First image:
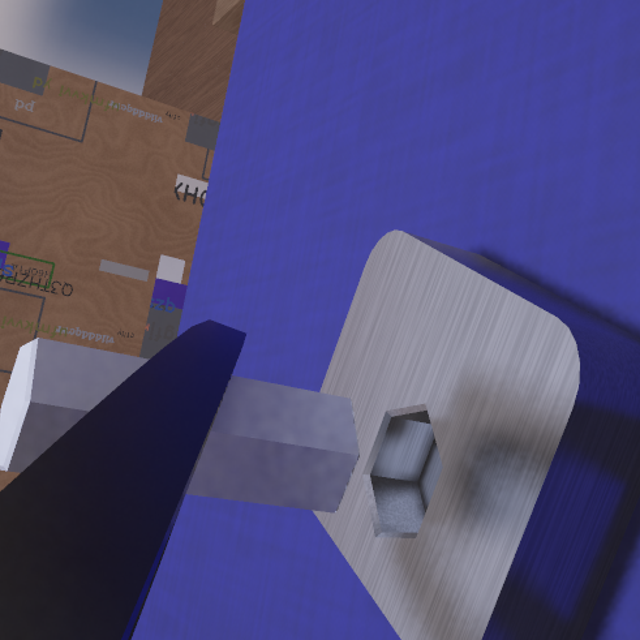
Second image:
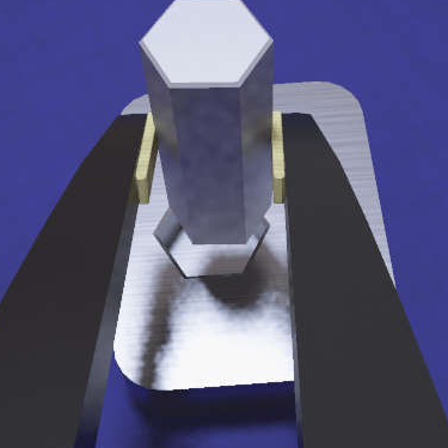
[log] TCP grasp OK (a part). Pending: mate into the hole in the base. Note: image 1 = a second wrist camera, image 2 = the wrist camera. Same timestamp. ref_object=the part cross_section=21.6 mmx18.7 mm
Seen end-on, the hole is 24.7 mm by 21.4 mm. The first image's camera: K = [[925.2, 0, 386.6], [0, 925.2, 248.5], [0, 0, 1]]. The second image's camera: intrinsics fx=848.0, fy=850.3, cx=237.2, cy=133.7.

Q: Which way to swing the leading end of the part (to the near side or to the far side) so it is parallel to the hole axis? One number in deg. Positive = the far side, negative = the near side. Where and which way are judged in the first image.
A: 1
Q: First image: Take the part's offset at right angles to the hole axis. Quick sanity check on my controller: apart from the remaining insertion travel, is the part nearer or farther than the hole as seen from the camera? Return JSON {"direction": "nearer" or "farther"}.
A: {"direction": "nearer"}
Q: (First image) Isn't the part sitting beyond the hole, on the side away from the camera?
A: No
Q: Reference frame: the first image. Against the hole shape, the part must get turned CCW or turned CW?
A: CCW
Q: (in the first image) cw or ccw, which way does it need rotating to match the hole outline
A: ccw
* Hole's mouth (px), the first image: (400, 471)
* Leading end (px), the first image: (331, 455)
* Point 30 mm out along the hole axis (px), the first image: (250, 447)
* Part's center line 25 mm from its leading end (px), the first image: (192, 432)
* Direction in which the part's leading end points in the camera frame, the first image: [0.85, 0.24, 0.46]
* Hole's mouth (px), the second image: (211, 229)
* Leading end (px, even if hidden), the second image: (220, 205)
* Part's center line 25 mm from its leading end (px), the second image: (214, 137)
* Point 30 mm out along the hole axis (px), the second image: (205, 158)
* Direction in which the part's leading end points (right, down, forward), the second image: [0.03, 0.57, 0.82]
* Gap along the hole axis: 0.0167 m
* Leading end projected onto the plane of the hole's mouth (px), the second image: (223, 242)
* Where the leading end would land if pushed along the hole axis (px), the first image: (412, 468)
